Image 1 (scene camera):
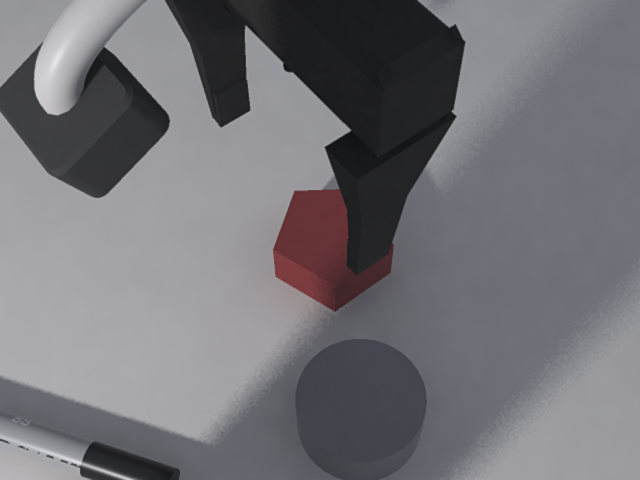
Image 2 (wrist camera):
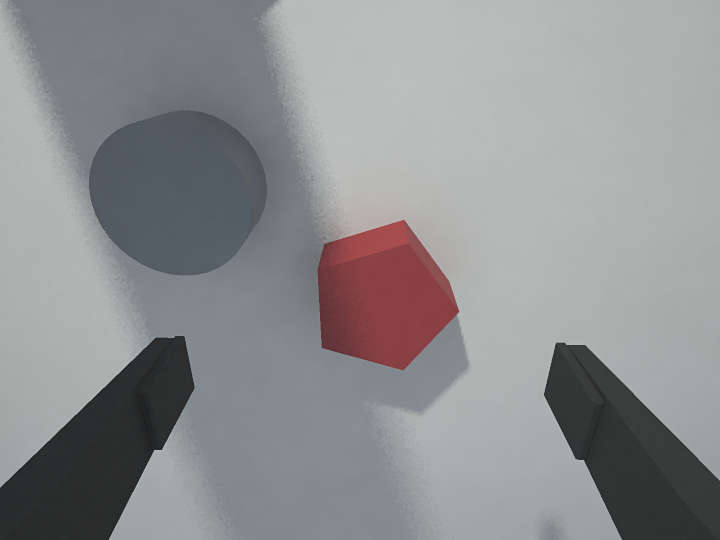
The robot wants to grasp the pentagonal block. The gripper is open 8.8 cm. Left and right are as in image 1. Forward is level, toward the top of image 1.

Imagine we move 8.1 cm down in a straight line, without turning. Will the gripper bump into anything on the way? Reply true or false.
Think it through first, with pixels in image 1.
Path of the gripper's tip: (296, 184) to (300, 280)
Height above the table: 9.1 cm to 1.1 cm
After 6.4 cm, a finger hits the cylinder at (347, 340).
Answer: true
